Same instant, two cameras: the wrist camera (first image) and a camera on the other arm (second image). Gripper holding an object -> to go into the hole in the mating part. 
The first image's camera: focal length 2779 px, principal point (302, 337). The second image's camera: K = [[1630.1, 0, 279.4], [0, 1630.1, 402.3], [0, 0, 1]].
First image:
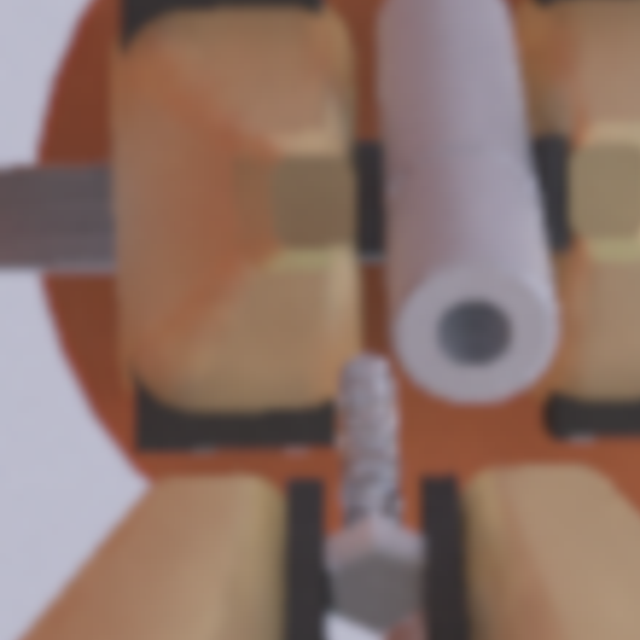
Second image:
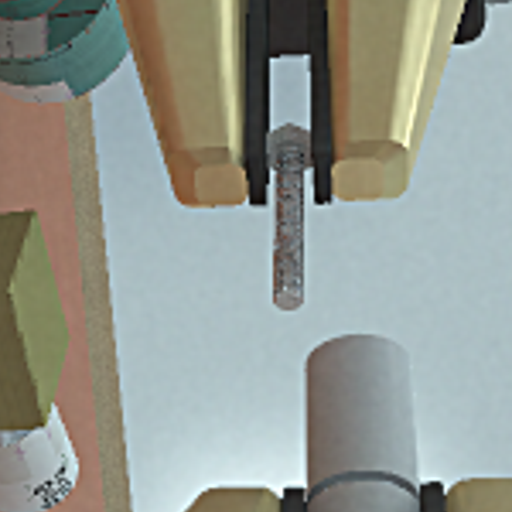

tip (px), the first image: (364, 378)
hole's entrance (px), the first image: (474, 333)
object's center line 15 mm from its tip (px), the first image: (371, 517)
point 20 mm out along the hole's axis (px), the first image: (493, 518)
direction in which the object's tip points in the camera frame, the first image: [0.00, -0.45, 0.89]
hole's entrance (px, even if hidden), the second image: (358, 363)
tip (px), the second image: (288, 301)
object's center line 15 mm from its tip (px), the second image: (289, 188)
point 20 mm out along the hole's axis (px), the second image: (352, 198)
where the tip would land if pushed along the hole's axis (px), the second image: (288, 383)
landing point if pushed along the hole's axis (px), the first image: (362, 296)
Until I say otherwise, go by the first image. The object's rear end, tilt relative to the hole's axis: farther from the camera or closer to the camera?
closer
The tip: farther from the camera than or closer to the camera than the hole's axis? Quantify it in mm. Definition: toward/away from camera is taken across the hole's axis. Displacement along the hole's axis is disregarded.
2.9 mm closer
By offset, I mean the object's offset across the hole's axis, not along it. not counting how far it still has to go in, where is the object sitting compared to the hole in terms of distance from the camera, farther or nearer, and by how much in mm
nearer, 2.9 mm
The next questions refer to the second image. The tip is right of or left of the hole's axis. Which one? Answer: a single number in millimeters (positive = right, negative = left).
-6.4
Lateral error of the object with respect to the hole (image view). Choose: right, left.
Left
